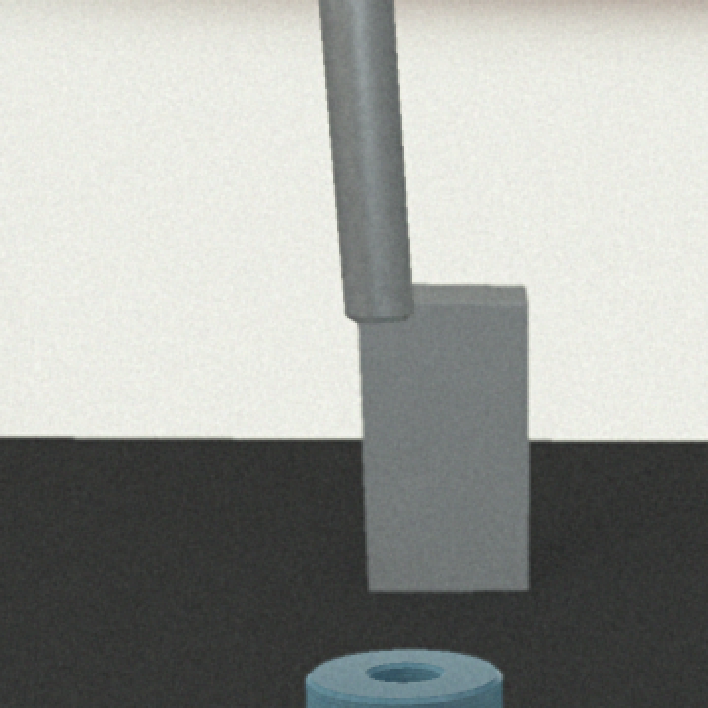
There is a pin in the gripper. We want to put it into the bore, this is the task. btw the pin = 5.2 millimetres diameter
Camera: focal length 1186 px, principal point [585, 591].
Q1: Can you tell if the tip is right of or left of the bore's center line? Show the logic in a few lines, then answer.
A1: Tip at [380, 321], bore at [405, 672]
Gap along the axis ≈ 27.1 mm
Pushed straight in, it lands at [383, 669]
Its miss has a component of 21.6 px left
Scale that way ≈ 12.74 px/mm
Offset = 21.6 / 12.74 = 1.7 mm
So: Left

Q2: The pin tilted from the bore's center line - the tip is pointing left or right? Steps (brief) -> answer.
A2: Tip at [380, 321]
20 mm back along its center line: [358, 28]
If it were straight, that would be at [377, 36]
The difference has a component of 18.0 px left
At about 14.36 px/mm, that's 18.0 / 14.36 = 1.3 mm
Its tail end leans asin(1.3 / 20) = 4° that way, so its tip points right
So: Right

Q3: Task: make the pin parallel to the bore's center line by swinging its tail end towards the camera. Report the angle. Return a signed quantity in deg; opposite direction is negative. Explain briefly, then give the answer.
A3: If it were straight, the pin would be seen about 91° from end-on
It's seen about 84° from end-on
Its tail end leans 91 - 84 = 7° closer to the camera, so its tip points farther from the camera
So: -7

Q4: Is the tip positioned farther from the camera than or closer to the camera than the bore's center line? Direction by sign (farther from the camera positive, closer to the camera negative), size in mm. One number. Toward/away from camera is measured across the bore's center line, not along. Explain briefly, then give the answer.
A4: Tip at [380, 321], bore at [405, 672]
Gap along the axis ≈ 27.1 mm
Pushed straight in, it lands at [383, 669]
Its miss has a component of 2.7 px farther from the camera
Scale that way ≈ 3.27 px/mm
Offset = 2.7 / 3.27 = 0.8 mm
So: 0.8
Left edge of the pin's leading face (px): [353, 321]
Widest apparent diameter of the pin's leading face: 54 px
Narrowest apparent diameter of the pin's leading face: 6 px
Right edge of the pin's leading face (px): [407, 320]
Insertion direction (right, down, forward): [-0.02, 0.98, 0.19]
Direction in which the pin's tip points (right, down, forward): [0.02, 0.95, 0.32]
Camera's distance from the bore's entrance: 9.5 cm
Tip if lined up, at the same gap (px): [403, 321]
